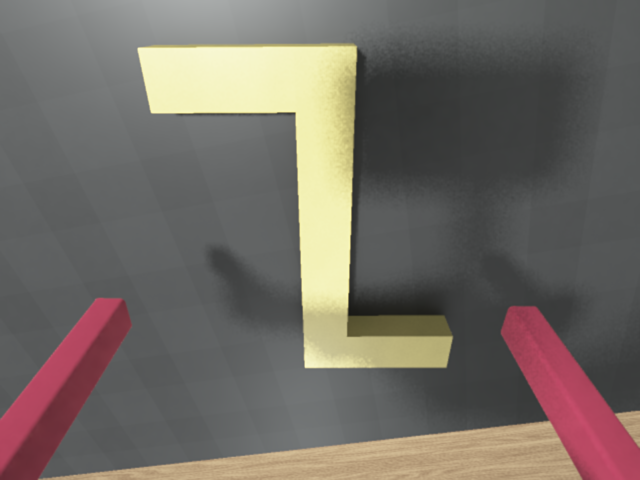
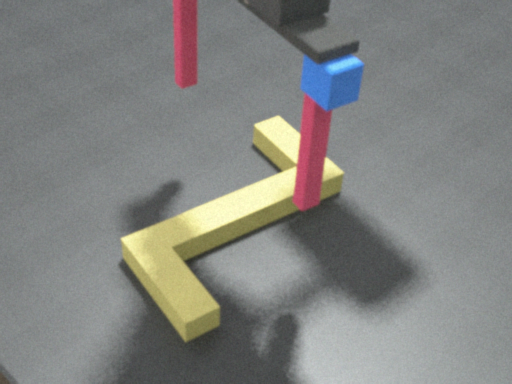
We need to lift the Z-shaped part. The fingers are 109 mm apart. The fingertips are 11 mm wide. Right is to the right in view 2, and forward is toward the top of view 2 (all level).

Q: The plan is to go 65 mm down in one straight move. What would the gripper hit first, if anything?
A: The table
